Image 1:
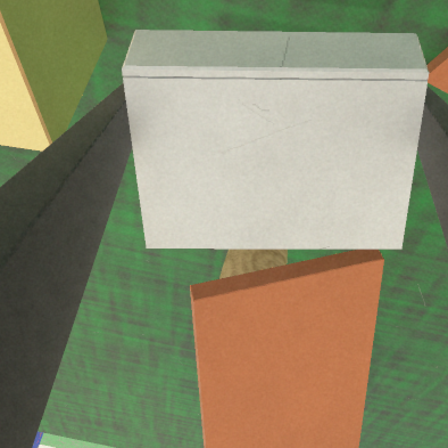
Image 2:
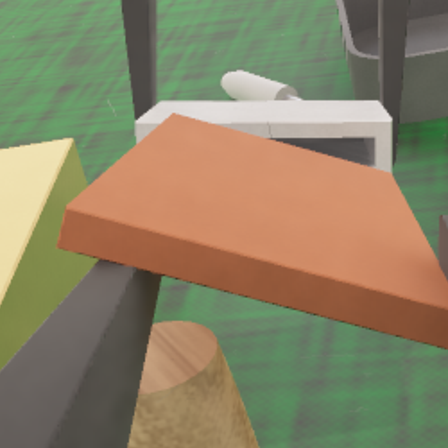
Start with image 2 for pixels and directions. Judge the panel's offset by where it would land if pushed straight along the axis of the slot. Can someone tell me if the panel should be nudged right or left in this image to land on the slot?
It should be nudged left.

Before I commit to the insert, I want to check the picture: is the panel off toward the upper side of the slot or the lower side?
It's off toward the upper side in the picture.

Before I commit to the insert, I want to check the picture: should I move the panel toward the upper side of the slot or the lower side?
Move it toward the lower side in the picture.

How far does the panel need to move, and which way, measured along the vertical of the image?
1.4 mm toward the bottom

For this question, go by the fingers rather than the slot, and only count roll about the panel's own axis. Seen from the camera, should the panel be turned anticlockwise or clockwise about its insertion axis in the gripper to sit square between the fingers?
Anticlockwise

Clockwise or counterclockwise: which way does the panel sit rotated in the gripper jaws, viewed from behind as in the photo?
Clockwise

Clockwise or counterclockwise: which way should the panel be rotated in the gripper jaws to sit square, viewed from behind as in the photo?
Counterclockwise

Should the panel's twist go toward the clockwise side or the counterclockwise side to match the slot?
counterclockwise

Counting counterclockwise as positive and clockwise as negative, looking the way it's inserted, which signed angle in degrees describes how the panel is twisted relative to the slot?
-16°
